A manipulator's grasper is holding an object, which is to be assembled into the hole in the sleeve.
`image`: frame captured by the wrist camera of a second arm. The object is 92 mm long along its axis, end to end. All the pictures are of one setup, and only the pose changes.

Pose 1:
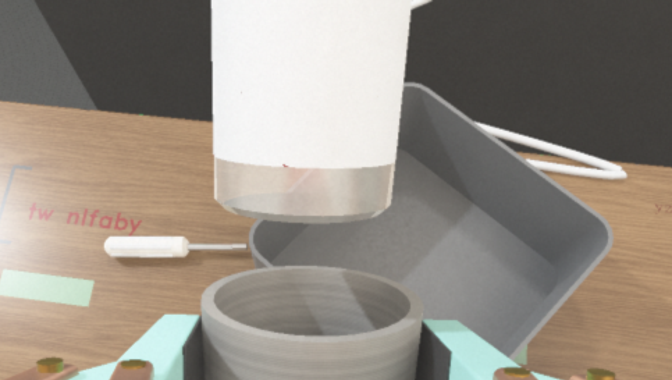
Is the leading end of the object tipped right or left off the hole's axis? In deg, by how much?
left, 0.6 degrees

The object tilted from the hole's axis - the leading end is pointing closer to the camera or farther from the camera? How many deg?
closer, 0.3 degrees

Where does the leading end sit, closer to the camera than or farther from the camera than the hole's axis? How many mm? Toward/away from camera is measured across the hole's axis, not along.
farther, 1 mm

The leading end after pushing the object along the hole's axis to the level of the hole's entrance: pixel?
(298, 295)

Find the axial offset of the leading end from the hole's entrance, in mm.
24 mm

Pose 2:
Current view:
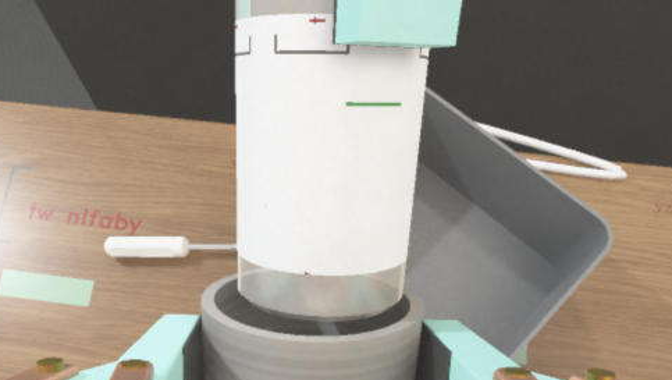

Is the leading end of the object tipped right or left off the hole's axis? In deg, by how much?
left, 0.1 degrees

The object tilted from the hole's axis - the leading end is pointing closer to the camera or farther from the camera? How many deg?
farther, 0.1 degrees

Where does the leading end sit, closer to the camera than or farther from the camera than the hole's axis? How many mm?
farther, 3 mm

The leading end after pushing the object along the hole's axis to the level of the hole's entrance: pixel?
(319, 294)

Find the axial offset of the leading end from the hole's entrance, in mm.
0 mm

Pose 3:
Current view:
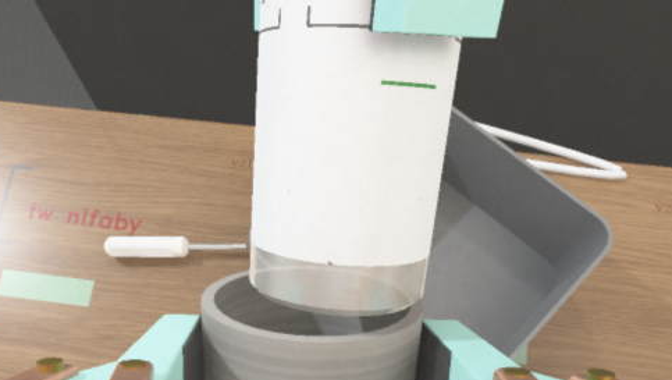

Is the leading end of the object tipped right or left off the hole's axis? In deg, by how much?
left, 2.0 degrees

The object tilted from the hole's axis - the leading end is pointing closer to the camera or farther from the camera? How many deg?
closer, 2.3 degrees

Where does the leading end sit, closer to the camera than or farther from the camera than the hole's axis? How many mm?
closer, 4 mm

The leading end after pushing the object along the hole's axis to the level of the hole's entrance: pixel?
(334, 303)

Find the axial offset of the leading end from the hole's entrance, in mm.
4 mm

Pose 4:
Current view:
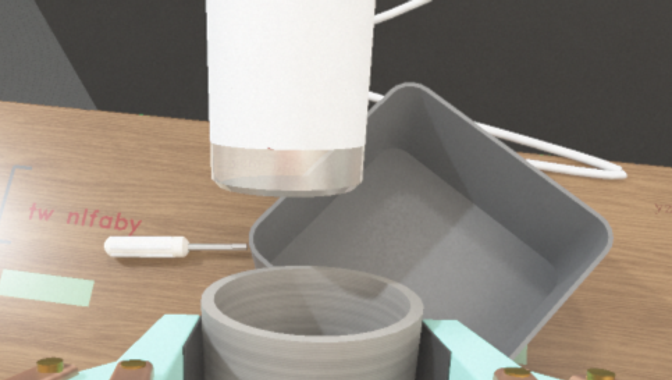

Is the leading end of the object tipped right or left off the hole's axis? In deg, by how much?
0.0 degrees

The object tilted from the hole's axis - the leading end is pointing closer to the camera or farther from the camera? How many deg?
0.0 degrees

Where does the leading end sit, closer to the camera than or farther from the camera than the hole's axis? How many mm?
farther, 28 mm

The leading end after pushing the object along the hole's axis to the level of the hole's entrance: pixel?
(284, 266)

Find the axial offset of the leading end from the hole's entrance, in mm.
25 mm

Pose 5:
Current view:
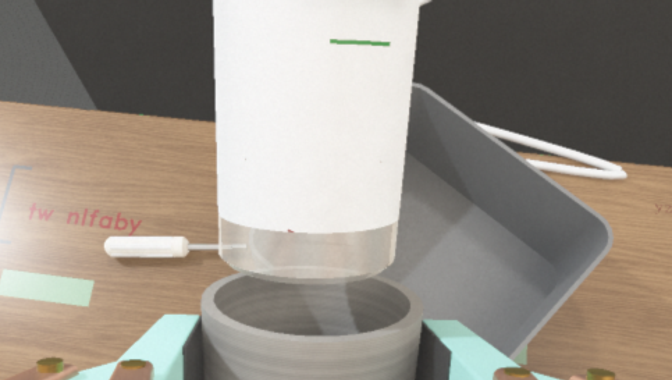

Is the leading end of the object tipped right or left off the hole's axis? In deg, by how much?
0.0 degrees

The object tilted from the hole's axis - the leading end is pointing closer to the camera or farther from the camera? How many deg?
0.0 degrees

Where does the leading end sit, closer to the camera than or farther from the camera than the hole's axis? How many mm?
closer, 3 mm

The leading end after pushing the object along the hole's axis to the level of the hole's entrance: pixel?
(304, 300)

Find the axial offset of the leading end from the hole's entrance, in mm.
11 mm

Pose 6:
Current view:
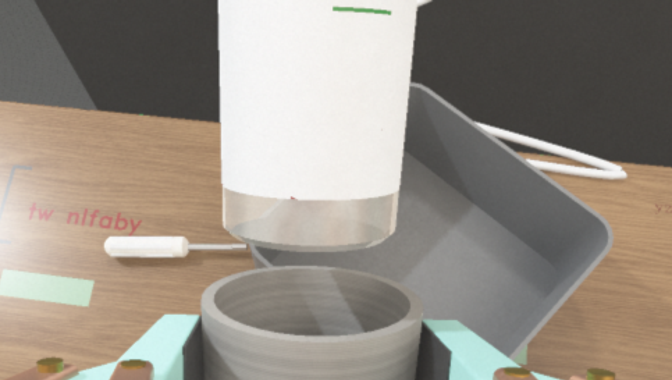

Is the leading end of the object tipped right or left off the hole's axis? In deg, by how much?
0.0 degrees

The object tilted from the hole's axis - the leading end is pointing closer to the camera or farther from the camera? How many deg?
0.0 degrees

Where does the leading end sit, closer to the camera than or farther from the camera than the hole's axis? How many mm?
farther, 2 mm

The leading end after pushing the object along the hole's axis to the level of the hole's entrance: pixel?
(305, 294)

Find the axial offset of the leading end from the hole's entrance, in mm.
17 mm

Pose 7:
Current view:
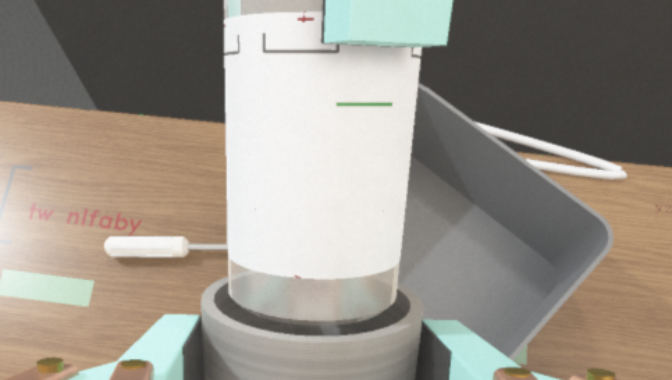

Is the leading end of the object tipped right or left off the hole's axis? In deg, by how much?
0.0 degrees

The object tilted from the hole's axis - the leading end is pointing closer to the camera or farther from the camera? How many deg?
0.0 degrees

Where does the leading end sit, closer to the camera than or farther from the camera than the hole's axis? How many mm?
0 mm

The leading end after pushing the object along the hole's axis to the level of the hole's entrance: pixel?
(311, 297)

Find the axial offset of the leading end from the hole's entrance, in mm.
0 mm
